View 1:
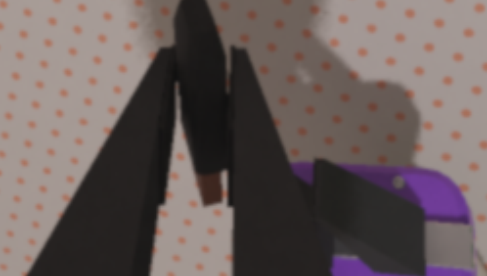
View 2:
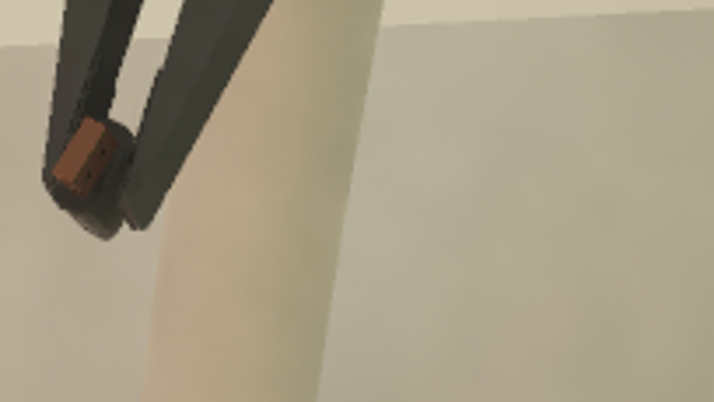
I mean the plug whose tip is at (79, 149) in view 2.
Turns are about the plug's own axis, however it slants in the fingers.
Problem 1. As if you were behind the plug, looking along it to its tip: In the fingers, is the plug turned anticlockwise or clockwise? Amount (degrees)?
Anticlockwise, 15°
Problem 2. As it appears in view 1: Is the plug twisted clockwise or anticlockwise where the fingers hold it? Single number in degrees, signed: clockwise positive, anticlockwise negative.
-15
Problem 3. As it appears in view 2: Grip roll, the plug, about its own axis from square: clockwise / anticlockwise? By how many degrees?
Clockwise, 15°
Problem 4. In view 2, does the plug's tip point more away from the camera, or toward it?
Toward
